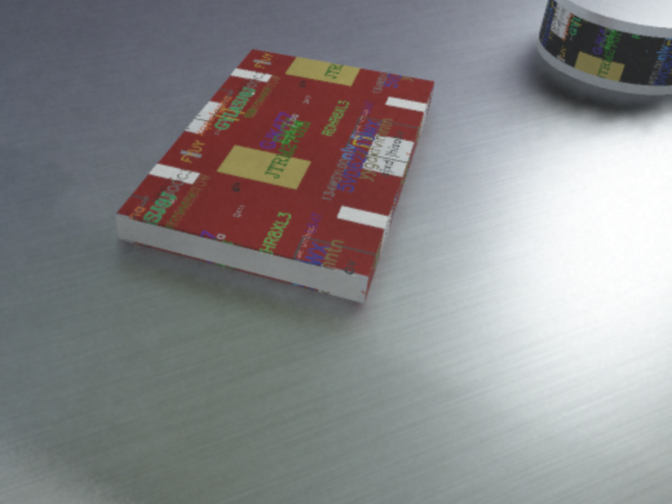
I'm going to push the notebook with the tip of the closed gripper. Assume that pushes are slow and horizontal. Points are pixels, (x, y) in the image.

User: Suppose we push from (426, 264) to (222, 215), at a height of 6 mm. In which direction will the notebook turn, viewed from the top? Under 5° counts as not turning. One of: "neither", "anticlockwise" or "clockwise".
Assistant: clockwise
